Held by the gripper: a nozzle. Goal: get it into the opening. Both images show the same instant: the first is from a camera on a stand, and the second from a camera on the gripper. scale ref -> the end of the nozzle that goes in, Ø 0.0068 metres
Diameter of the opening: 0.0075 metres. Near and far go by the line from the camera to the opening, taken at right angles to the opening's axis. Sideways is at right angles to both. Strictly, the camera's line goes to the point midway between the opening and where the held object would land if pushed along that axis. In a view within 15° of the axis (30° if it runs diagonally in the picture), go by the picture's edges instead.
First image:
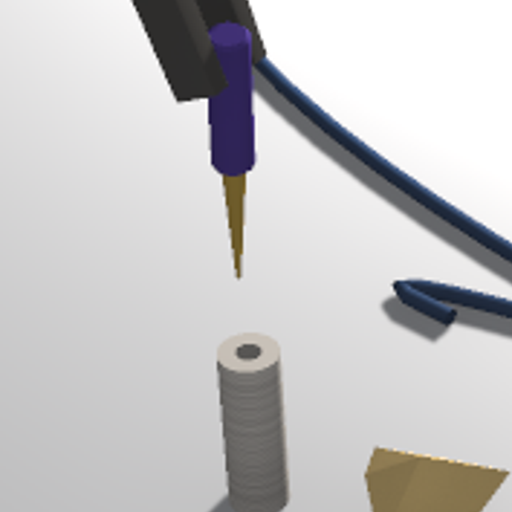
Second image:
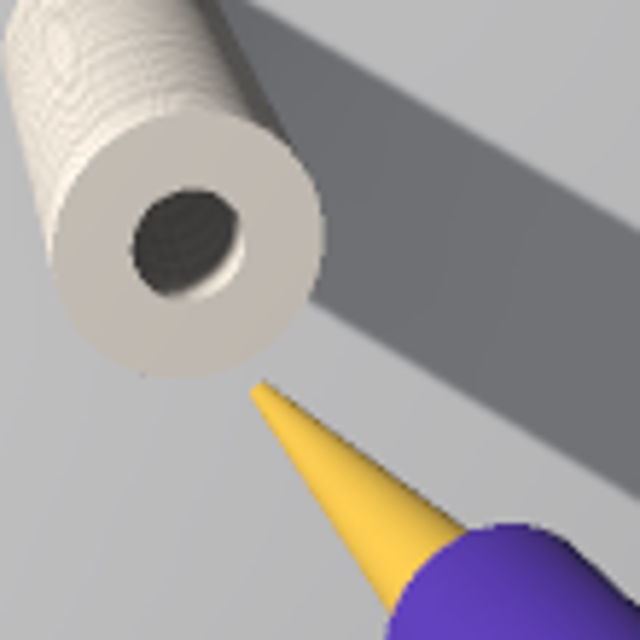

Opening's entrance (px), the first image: (248, 352)
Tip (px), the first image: (238, 277)
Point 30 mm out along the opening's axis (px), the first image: (241, 264)
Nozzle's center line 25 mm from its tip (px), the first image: (235, 209)
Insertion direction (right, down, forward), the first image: [-0.02, 0.81, 0.59]
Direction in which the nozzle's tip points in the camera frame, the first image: [-0.06, 0.72, 0.69]
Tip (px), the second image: (262, 393)
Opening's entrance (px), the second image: (188, 245)
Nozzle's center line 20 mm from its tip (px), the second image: (362, 500)
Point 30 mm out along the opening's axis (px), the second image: (246, 396)
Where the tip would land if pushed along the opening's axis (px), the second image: (208, 258)
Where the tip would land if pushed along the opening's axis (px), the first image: (244, 355)
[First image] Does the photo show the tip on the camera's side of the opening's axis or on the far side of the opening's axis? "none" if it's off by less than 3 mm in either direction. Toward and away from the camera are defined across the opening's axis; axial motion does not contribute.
none
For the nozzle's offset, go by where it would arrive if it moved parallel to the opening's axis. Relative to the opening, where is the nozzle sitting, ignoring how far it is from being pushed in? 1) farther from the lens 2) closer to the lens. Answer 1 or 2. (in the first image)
2
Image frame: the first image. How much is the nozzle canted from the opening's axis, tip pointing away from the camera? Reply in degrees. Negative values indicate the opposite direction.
+8
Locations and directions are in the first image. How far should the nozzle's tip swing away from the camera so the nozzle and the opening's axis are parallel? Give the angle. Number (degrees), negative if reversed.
-8
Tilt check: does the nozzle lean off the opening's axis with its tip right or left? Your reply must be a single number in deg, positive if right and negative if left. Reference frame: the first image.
-1
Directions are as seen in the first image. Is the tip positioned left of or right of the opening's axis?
Left
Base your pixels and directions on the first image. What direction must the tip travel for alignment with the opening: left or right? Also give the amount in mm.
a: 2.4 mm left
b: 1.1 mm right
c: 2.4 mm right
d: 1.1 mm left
b
